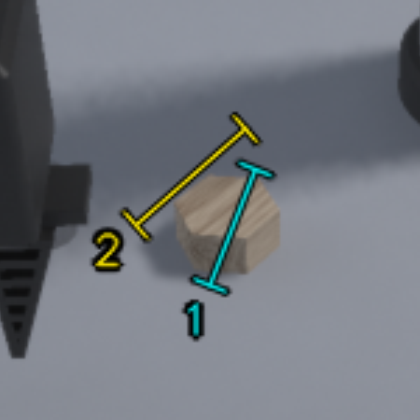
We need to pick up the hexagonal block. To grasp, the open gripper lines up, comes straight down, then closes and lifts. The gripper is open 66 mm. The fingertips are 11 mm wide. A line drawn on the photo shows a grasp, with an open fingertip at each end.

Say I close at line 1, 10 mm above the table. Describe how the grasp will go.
It's held firmly, and lifts cleanly.
